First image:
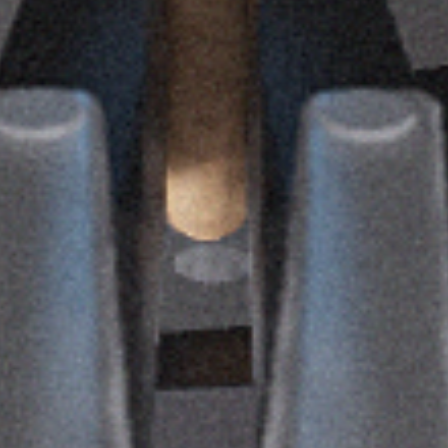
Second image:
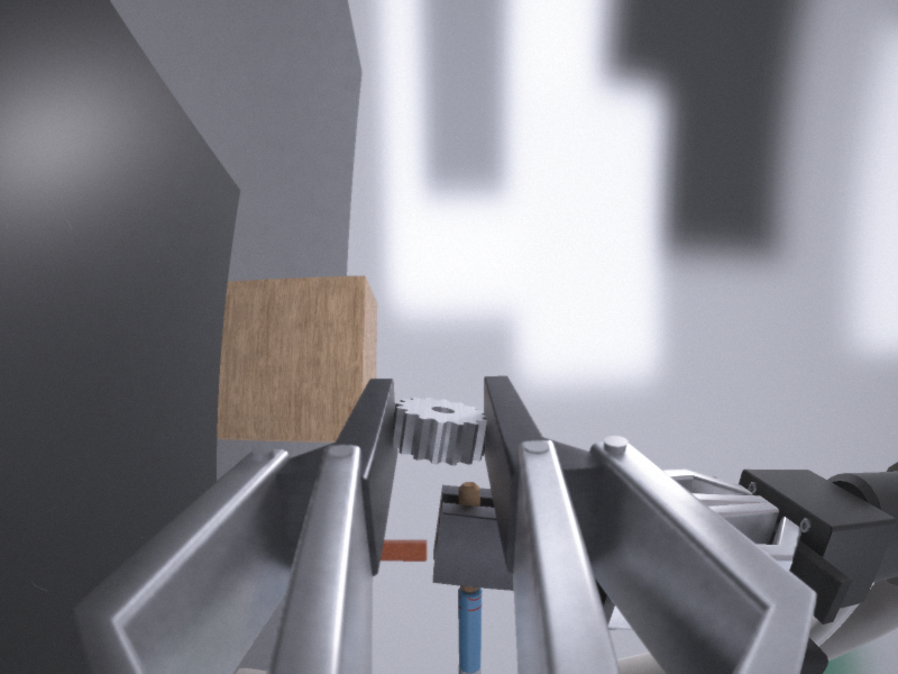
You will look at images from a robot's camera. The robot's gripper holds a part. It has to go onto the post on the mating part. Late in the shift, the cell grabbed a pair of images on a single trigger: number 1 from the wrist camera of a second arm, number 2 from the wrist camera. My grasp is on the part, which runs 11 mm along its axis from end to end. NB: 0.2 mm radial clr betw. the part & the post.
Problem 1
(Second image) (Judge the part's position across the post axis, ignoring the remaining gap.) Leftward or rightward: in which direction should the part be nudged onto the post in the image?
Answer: Rightward
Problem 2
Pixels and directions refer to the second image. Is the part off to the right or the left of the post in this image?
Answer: The left
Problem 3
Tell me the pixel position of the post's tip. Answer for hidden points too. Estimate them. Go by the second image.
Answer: [469, 484]
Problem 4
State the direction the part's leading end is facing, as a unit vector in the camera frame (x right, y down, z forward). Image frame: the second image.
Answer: [-0.15, 0.98, 0.10]
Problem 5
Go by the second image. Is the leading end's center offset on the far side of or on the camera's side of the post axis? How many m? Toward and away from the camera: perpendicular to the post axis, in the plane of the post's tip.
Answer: camera's side, 0.0005 m
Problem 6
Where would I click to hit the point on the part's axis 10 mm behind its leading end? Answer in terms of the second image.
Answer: [442, 413]
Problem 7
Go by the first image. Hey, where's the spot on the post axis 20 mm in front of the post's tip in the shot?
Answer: [207, 406]
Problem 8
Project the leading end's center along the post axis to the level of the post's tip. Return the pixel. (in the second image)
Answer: [438, 485]
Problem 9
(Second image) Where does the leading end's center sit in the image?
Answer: [437, 448]
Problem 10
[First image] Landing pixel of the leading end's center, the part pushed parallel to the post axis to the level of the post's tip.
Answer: [211, 158]
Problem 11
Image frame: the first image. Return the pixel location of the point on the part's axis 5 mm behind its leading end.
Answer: [211, 312]
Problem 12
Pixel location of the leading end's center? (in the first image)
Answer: [211, 263]
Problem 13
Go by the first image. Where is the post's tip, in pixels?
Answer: [207, 225]
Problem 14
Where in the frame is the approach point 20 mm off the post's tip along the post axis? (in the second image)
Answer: [468, 417]
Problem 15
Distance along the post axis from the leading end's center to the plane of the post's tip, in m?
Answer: 0.0113 m
